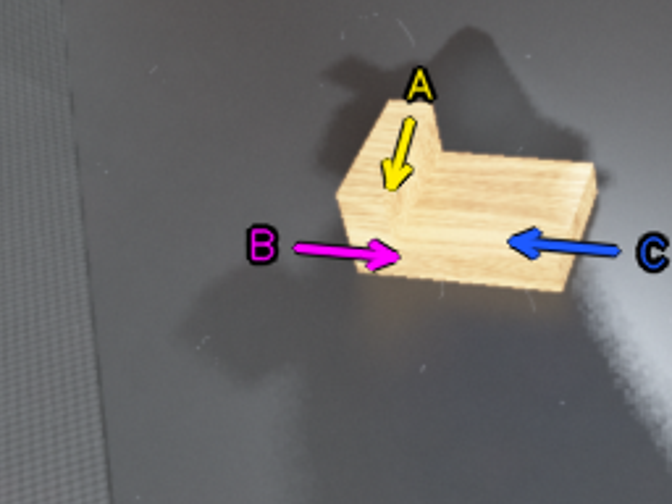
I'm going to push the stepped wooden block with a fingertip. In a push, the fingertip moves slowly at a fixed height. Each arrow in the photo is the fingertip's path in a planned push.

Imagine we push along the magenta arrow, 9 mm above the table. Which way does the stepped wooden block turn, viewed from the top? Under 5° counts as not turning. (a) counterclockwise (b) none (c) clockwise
a
